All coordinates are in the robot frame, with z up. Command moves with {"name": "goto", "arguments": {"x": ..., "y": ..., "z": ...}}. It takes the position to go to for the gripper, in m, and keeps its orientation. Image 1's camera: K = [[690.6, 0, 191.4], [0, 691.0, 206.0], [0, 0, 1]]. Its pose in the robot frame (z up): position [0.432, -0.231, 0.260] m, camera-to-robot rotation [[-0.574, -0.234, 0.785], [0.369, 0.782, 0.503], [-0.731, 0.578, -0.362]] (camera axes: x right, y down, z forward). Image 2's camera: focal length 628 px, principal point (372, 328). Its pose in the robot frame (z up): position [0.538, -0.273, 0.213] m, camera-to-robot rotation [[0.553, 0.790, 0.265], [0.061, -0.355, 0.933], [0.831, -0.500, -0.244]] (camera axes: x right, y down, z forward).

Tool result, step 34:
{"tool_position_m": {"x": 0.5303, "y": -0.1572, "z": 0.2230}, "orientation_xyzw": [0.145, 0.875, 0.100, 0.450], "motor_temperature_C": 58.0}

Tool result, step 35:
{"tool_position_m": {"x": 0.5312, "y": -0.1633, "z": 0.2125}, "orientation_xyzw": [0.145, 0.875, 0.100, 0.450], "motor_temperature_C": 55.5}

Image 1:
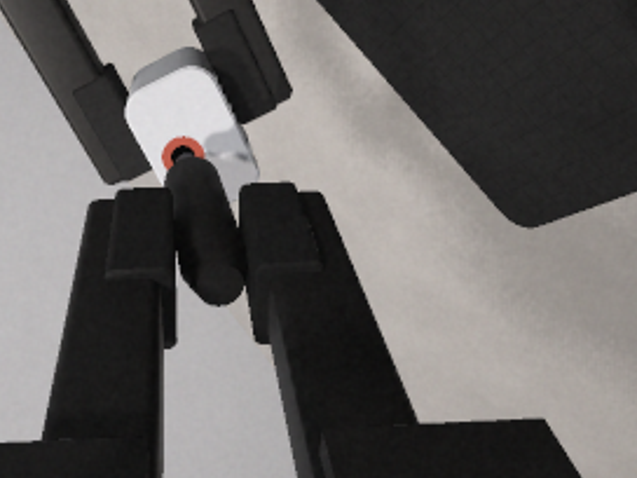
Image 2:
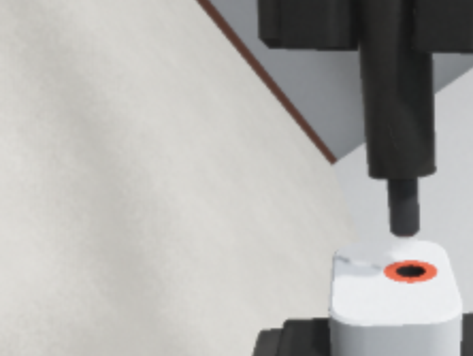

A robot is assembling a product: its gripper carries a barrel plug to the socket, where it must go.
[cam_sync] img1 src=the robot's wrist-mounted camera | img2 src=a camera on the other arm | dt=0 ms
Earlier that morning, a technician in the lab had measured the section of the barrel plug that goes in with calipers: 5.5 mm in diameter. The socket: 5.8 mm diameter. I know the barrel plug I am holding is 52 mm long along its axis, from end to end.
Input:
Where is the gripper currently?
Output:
{"x": 0.5312, "y": -0.1633, "z": 0.2125}
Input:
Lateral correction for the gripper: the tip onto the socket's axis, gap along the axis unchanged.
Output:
{"name": "goto", "arguments": {"x": 0.5316, "y": -0.1625, "z": 0.2134}}
